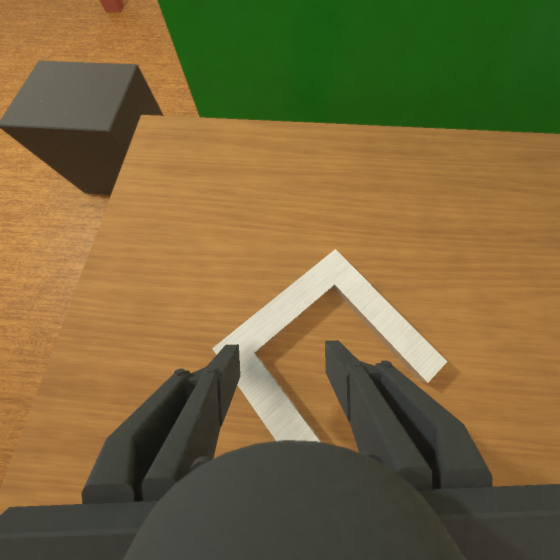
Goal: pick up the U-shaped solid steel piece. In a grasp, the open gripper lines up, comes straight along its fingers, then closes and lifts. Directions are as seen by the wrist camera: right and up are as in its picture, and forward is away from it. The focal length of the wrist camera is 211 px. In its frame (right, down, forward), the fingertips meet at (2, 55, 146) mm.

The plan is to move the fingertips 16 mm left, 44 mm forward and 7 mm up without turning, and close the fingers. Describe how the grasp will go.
The fingers miss it, and close on air.

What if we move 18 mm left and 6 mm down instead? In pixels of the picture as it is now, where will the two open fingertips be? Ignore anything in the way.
(213, 370) and (298, 366)

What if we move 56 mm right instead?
(321, 360) and (406, 357)
